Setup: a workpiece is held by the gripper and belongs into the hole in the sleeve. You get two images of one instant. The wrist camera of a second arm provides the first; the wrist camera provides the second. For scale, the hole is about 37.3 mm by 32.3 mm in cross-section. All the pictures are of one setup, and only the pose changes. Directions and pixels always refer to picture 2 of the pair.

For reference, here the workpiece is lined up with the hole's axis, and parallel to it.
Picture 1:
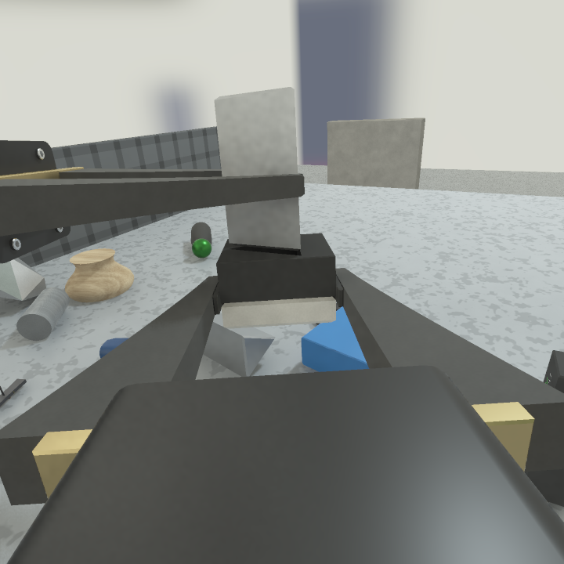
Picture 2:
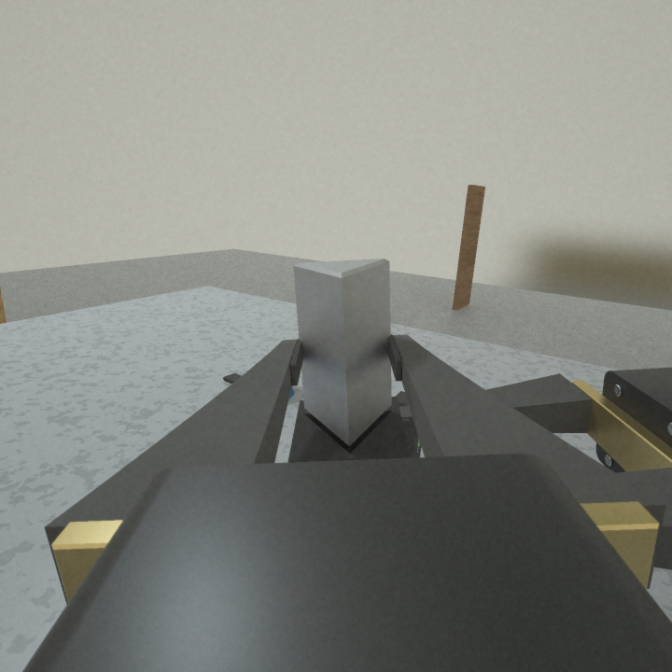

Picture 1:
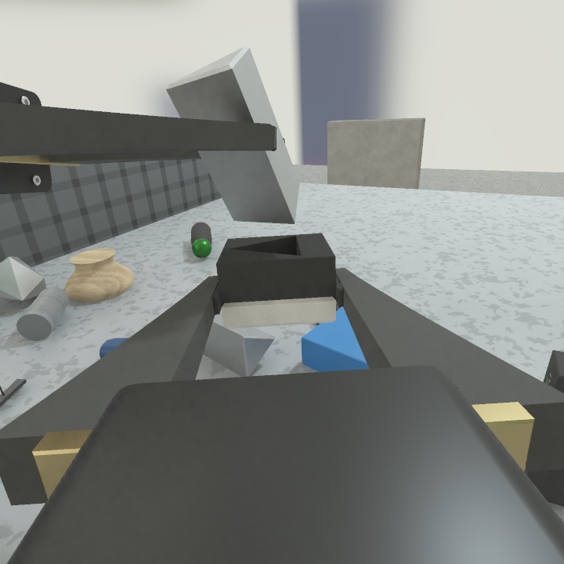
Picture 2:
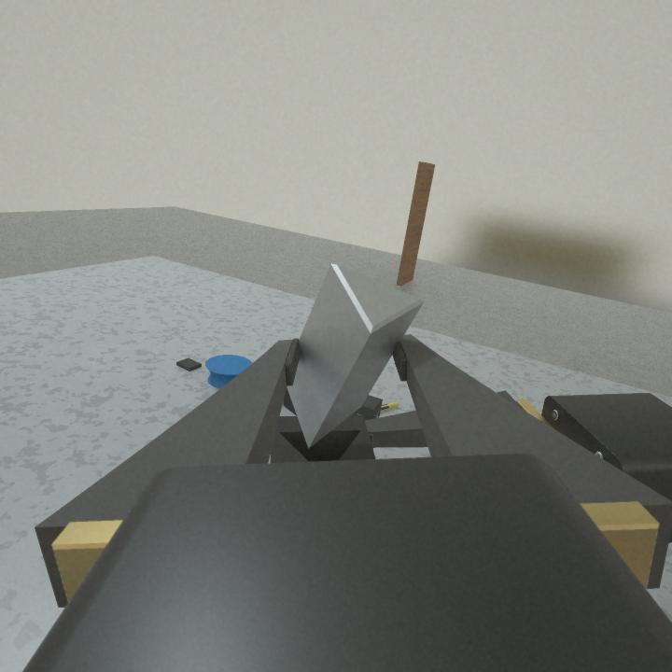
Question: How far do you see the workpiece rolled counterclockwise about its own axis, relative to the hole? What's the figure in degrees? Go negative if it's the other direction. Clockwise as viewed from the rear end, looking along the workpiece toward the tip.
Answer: -10.9
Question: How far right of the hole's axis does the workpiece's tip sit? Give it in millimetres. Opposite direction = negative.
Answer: -2.3
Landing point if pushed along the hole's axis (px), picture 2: (316, 443)
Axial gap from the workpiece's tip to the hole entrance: 16.0 mm

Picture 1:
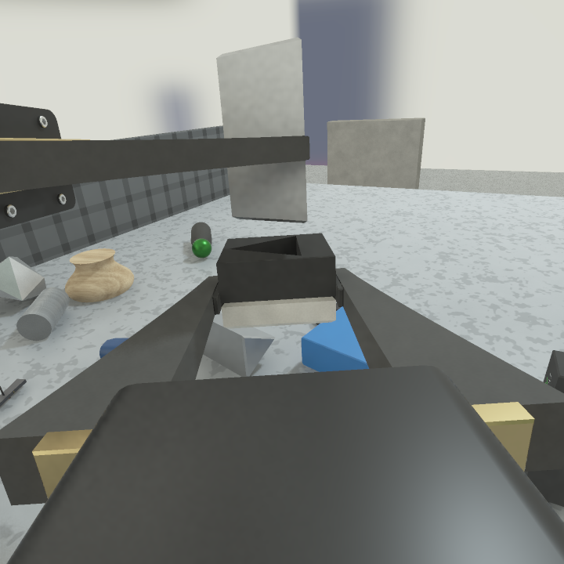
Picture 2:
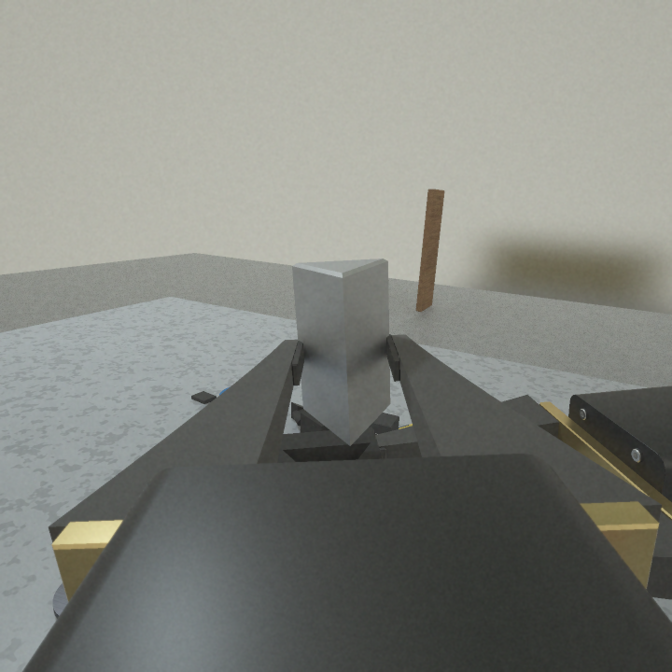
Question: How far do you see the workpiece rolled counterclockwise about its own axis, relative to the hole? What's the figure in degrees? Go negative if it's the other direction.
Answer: -3.2
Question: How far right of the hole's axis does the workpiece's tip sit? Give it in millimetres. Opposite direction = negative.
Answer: 8.7
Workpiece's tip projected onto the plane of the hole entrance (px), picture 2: (349, 454)
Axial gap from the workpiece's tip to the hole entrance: 15.0 mm

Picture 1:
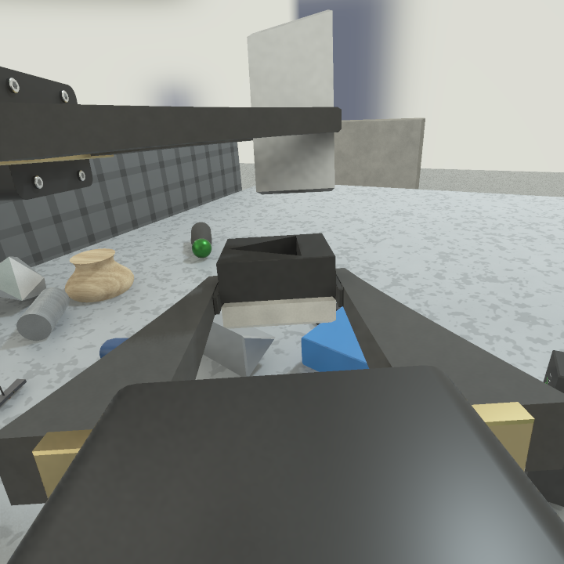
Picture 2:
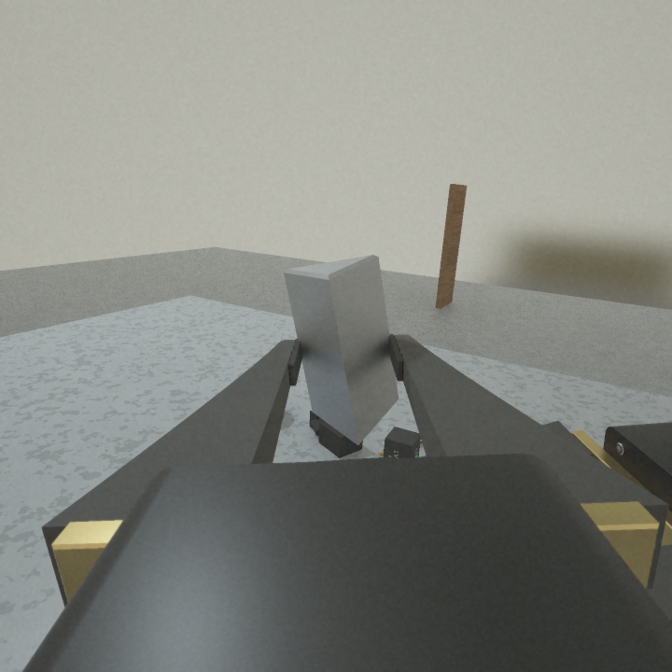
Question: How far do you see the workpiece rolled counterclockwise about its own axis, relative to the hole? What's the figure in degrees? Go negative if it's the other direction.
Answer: -2.2
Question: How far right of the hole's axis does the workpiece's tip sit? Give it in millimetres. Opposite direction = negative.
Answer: 4.1
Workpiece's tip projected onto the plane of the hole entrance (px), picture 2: (358, 472)
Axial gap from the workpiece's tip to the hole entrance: 24.1 mm

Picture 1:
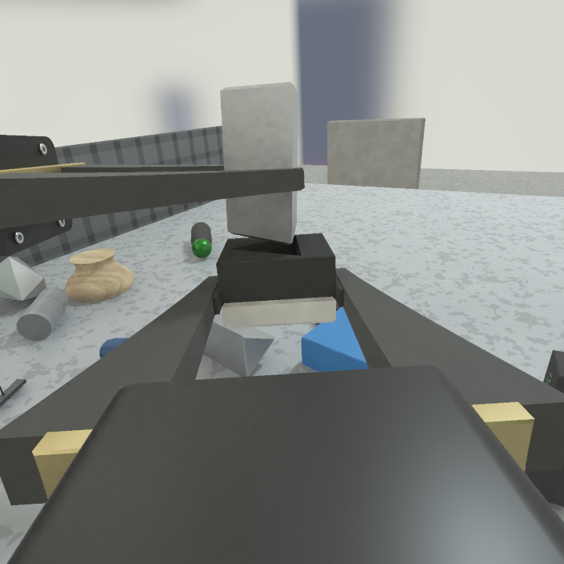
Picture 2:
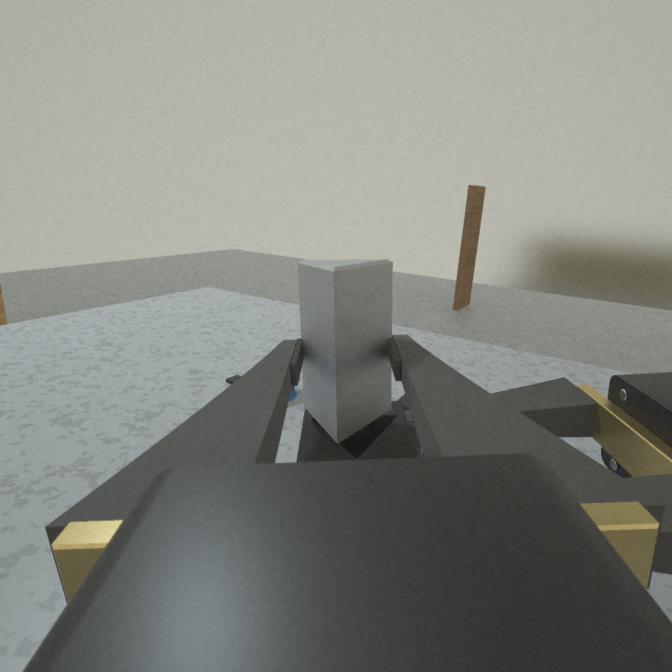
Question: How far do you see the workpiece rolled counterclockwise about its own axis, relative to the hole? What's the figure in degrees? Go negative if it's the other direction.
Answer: -6.9
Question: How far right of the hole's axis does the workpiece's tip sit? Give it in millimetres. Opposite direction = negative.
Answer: -4.2
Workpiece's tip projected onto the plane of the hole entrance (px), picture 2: (344, 431)
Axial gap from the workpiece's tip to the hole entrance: 4.4 mm
